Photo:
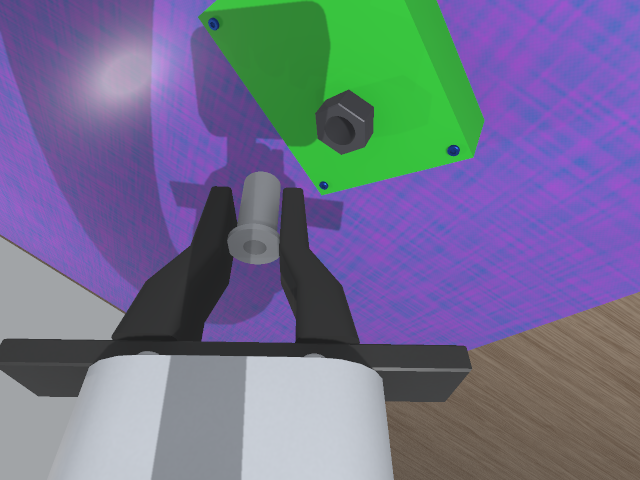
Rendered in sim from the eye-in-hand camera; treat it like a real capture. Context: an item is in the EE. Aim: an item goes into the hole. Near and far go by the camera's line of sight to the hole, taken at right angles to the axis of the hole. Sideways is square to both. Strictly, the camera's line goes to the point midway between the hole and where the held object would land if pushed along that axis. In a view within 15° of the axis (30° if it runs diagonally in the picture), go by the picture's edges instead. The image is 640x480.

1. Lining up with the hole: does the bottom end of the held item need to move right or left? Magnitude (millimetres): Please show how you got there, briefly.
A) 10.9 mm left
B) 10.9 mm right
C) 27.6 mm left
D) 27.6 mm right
Leading end at (262, 185), hole at (339, 131)
Gap along the axis ≈ 39.7 mm
Pushed straight in, it lands at (311, 122)
Its miss has a component of 28.0 px left
Scale that way ≈ 2.57 px/mm
Offset = 28.0 / 2.57 = 10.9 mm
So: B
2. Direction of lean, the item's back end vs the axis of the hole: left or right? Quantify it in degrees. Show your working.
Leading end at (262, 185)
20 mm back along its center line: (257, 230)
If it were straight, that would be at (231, 226)
The difference has a component of 23.4 px right
At about 3.29 px/mm, that's 23.4 / 3.29 = 7.1 mm
Its back end leans asin(7.1 / 20) = 21° that way, so its leading end points left
So: right, 21°
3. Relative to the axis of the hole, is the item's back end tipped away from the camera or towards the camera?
towards
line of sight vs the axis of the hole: 40°
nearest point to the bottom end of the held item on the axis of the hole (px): (295, 196)
